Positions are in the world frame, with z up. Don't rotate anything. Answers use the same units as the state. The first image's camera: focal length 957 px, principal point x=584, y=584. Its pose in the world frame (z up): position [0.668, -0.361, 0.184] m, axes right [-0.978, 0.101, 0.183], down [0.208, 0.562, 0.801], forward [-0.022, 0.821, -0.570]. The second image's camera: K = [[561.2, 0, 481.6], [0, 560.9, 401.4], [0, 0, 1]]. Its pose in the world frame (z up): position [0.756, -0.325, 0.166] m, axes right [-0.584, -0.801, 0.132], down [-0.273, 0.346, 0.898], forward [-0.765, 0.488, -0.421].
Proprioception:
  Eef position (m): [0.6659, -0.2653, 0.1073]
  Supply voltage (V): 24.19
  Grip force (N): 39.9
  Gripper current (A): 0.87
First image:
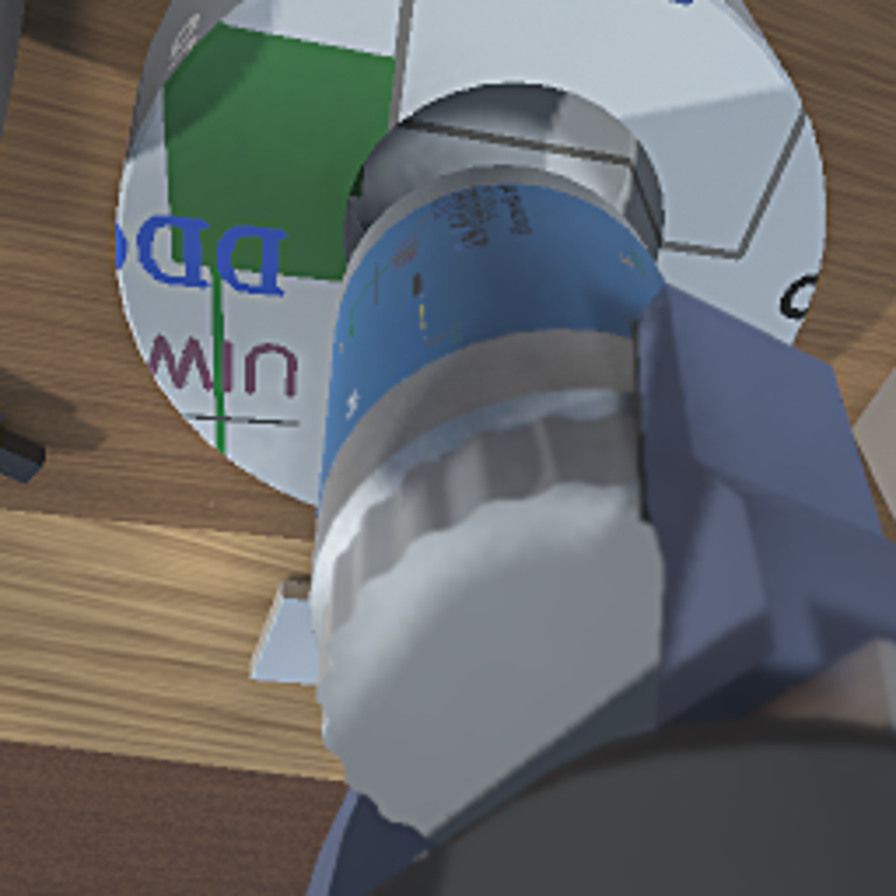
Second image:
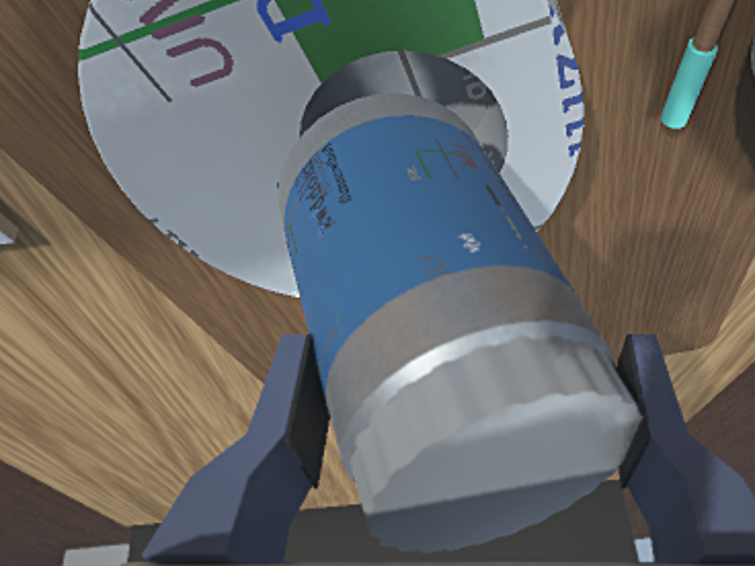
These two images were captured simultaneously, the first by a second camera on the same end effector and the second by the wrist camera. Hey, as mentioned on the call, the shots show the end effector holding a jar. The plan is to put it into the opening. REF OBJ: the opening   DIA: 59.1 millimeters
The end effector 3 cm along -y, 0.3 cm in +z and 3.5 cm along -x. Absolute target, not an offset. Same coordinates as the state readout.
[0.6309, -0.2953, 0.1103]

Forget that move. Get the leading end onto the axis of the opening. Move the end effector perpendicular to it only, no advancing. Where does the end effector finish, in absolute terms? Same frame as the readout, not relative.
[0.6617, -0.2706, 0.1073]
